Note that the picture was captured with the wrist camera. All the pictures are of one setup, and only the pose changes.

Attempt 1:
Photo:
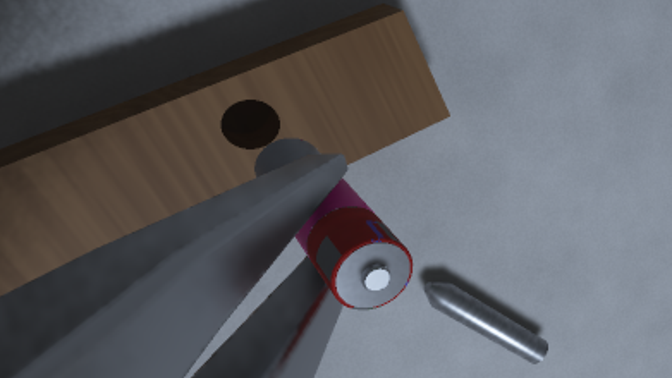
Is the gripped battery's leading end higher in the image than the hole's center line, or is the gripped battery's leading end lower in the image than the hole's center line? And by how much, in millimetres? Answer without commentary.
higher, 2 mm
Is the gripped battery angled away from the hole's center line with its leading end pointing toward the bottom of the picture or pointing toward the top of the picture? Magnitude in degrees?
up, 5°
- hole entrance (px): (251, 124)
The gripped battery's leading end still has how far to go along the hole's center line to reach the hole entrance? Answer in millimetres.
Hard to tell when looking along the axis: about 30 to 49 mm. A side view would help.

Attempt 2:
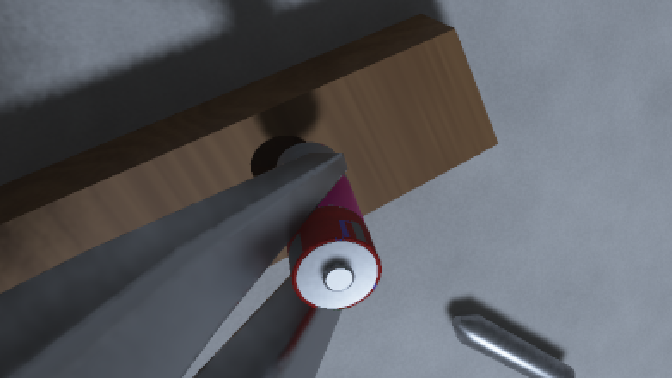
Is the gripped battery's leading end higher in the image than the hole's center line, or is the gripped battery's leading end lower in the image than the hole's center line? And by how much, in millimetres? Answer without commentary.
higher, 2 mm
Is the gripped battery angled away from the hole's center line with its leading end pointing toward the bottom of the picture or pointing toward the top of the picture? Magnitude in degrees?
down, 4°
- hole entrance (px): (284, 163)
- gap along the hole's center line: 10 mm

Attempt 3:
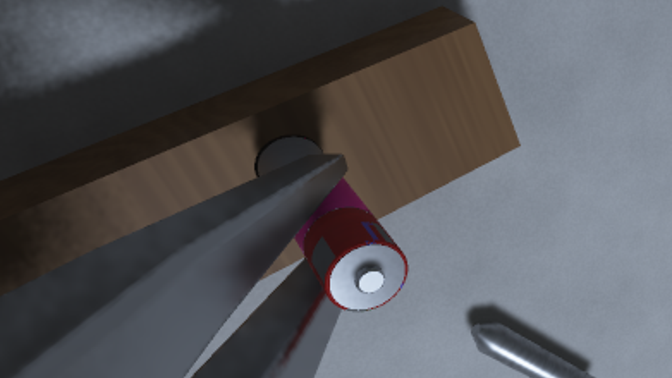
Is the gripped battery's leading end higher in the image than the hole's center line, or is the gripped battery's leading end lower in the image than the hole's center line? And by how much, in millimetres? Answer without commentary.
0 mm
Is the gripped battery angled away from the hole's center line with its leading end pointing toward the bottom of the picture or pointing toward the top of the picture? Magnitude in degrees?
0°
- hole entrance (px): (290, 164)
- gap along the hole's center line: 0 mm

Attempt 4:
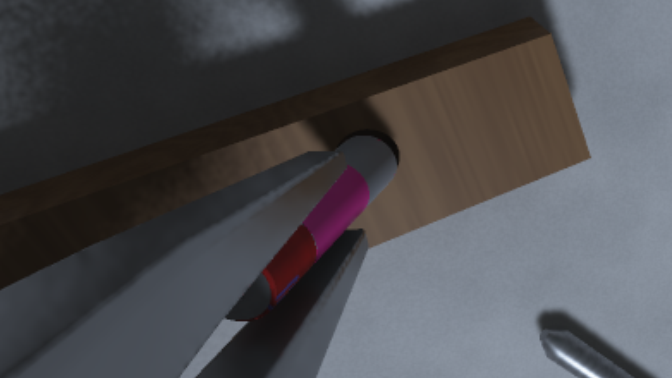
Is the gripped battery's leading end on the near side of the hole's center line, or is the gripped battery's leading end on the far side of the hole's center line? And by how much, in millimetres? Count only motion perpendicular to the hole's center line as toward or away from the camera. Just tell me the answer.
0 mm
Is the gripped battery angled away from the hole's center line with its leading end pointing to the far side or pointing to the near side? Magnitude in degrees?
far side, 1°
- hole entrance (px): (367, 157)
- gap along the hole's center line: 2 mm

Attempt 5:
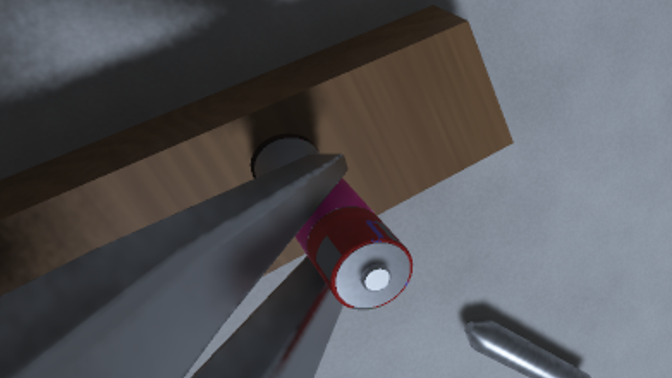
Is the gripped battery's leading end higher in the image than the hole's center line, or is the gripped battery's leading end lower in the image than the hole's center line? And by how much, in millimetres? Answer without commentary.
0 mm
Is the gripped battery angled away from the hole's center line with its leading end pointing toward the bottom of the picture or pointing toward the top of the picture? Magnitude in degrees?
0°
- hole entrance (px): (286, 163)
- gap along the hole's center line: 1 mm

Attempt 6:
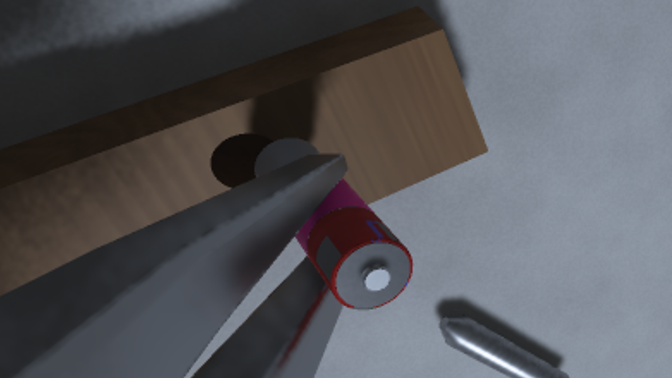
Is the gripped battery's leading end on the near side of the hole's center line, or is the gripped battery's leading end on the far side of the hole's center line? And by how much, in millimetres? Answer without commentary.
0 mm
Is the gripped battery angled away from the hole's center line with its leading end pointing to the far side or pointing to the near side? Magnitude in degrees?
far side, 3°
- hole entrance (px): (248, 162)
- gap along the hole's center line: 6 mm

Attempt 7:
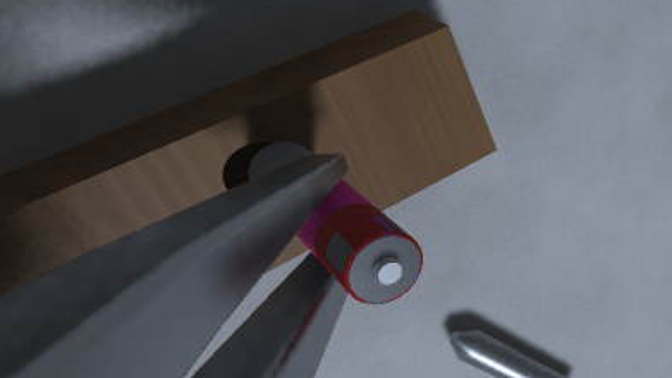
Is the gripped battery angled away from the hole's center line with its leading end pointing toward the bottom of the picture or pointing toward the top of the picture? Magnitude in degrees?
down, 1°
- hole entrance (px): (260, 172)
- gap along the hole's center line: 0 mm

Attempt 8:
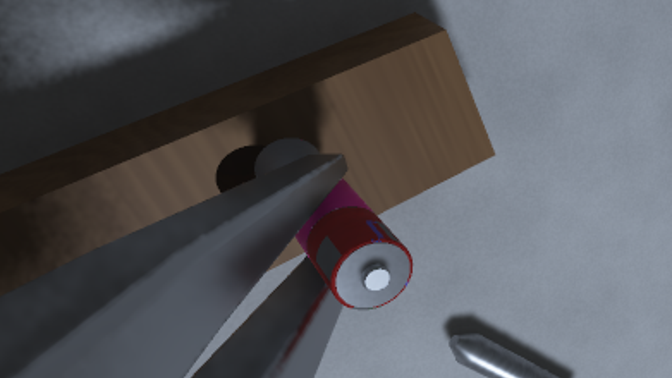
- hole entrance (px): (254, 175)
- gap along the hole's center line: 0 mm
